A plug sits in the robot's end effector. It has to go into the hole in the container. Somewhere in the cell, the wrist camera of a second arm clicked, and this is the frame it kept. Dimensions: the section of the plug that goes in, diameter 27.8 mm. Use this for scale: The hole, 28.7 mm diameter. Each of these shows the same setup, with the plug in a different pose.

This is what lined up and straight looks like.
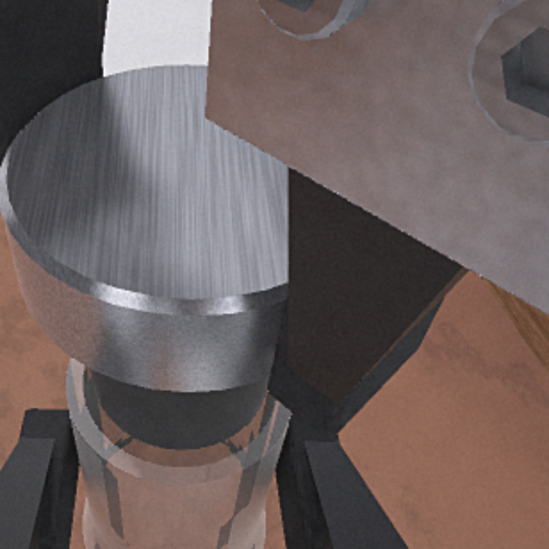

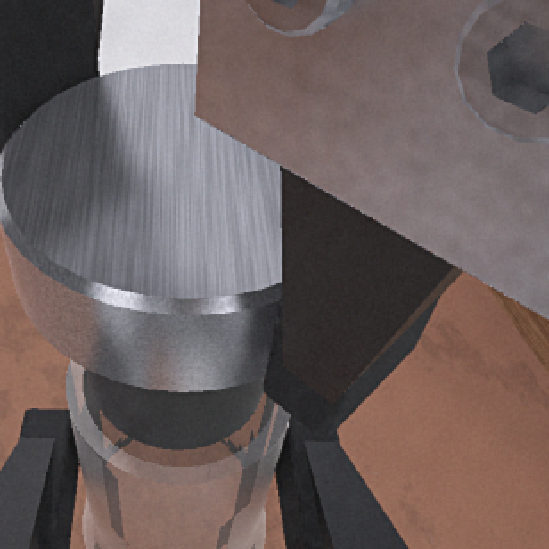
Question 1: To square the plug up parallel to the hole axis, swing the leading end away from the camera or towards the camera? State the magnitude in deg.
0°
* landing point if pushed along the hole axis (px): [176, 377]

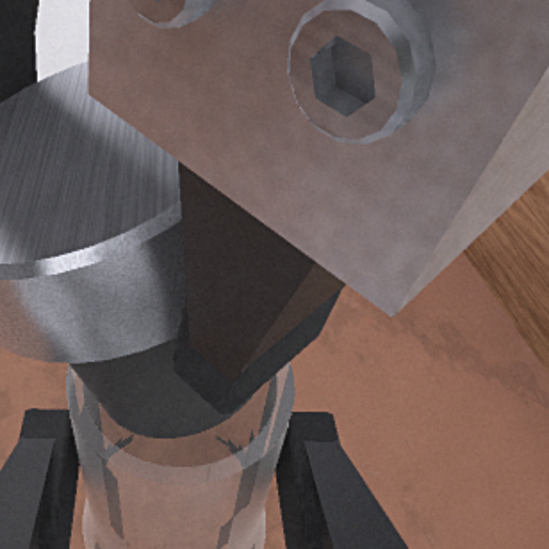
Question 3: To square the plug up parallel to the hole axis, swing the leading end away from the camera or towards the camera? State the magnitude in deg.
4° away
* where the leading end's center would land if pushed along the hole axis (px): [179, 377]

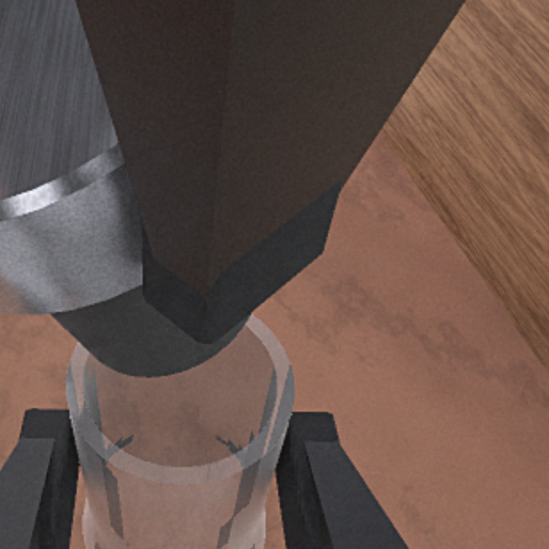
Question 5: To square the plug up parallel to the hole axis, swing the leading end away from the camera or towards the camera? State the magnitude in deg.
5° towards
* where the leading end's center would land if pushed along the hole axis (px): [164, 360]

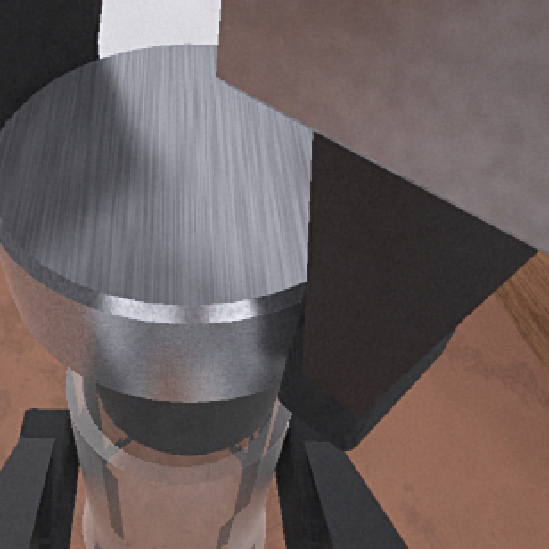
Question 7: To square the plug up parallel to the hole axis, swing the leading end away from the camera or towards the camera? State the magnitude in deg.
2° towards
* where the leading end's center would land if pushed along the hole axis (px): [186, 393]

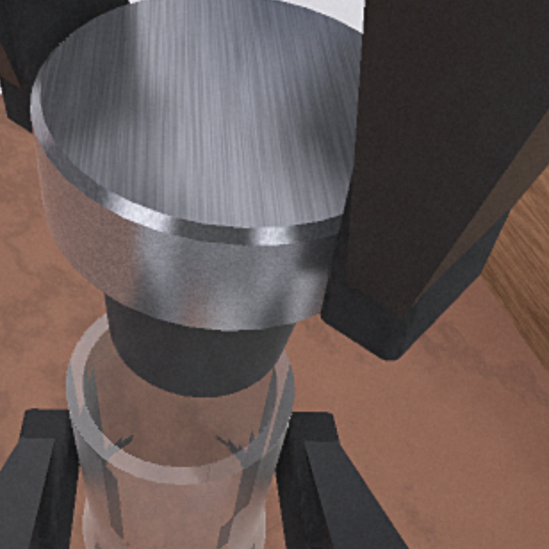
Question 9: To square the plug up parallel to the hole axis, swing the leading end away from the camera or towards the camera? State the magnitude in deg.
2° towards
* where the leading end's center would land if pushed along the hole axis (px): [195, 353]
